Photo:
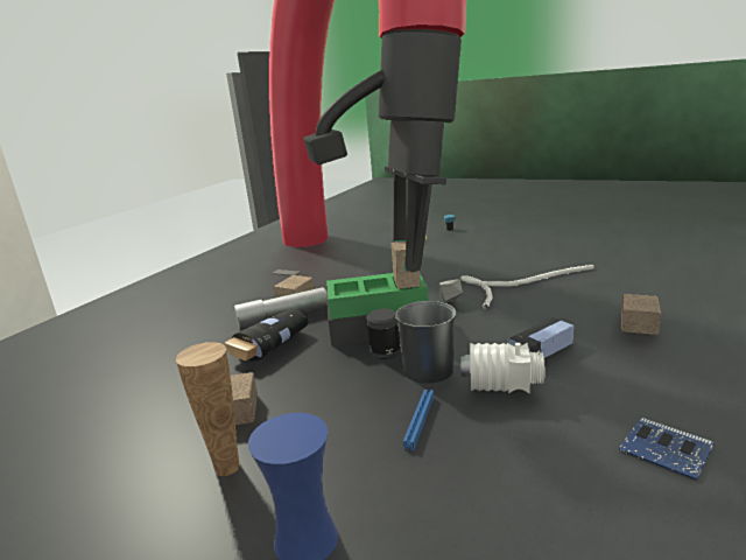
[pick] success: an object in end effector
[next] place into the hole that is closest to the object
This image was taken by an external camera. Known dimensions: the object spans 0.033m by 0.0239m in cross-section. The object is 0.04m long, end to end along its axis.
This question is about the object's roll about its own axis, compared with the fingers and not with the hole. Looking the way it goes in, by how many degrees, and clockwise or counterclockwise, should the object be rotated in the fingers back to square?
It should be rotated 9° counterclockwise back to square.
